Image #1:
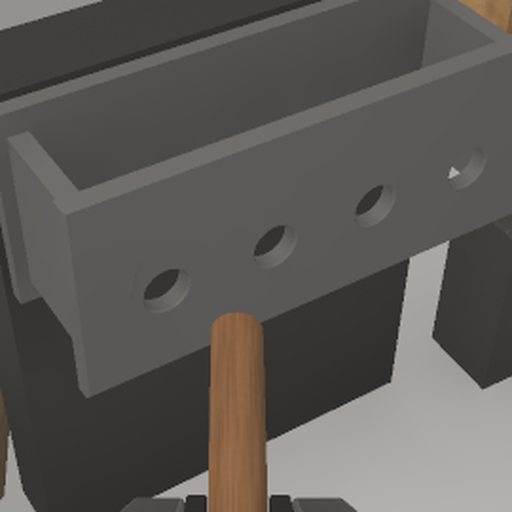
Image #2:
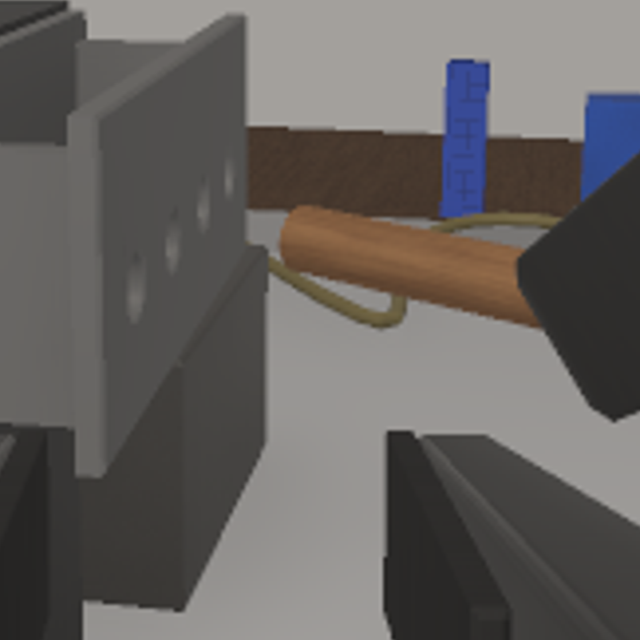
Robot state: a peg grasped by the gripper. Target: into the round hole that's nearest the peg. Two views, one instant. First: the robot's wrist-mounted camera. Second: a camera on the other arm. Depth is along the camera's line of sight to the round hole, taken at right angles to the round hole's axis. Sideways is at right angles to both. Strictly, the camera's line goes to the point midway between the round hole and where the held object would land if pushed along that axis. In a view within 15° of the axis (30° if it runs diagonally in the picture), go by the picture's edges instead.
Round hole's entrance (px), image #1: [167, 291]
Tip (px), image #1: [236, 331]
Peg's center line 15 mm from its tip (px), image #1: [237, 431]
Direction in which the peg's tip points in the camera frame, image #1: [0.00, -0.71, 0.71]
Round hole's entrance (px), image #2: [136, 285]
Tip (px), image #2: [300, 238]
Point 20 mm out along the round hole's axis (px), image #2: [357, 297]
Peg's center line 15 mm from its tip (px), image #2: [442, 269]
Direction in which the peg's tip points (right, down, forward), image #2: [-0.74, -0.16, 0.65]
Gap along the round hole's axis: 14.8 mm
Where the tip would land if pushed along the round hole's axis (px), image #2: [138, 230]
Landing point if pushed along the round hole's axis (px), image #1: [173, 258]
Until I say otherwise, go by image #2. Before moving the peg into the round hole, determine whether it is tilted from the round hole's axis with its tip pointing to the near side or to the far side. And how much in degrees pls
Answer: 31° to the far side
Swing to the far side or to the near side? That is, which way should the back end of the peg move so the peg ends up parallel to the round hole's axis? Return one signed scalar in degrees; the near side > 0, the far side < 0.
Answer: -31
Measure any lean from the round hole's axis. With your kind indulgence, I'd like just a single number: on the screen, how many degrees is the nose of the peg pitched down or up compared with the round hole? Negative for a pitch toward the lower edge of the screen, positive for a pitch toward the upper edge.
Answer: +8°
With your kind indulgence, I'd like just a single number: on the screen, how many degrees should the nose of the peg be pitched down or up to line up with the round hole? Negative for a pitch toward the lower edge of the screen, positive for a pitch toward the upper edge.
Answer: -8°
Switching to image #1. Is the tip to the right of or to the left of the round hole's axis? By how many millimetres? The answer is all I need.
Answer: 3.3 mm right
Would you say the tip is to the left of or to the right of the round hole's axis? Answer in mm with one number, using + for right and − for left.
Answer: +3.3
